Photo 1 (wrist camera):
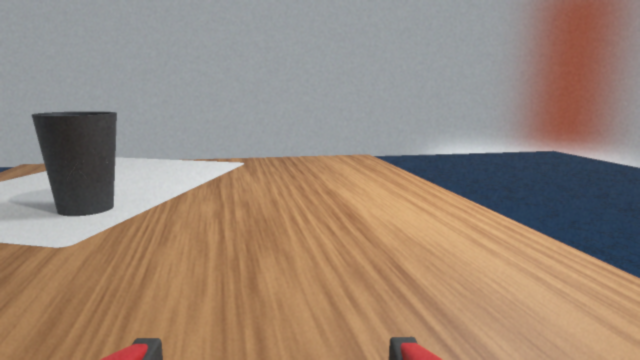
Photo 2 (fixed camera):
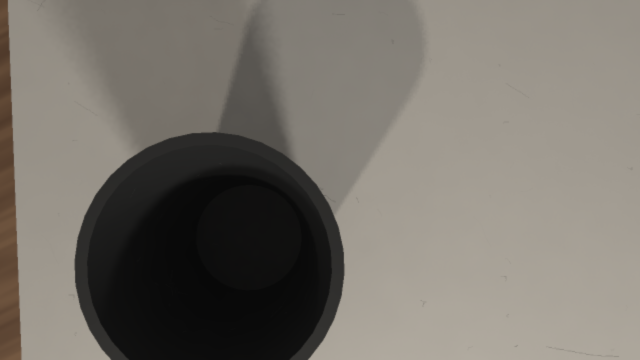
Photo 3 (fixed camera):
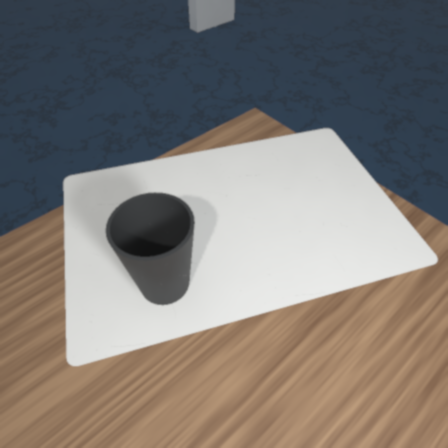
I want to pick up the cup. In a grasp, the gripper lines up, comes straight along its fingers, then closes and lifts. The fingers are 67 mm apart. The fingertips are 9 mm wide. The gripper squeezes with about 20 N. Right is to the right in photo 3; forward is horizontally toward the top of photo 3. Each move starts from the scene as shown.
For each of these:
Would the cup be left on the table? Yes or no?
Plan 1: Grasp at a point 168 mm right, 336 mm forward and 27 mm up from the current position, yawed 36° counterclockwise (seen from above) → Yes
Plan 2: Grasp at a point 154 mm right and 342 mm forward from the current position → Yes
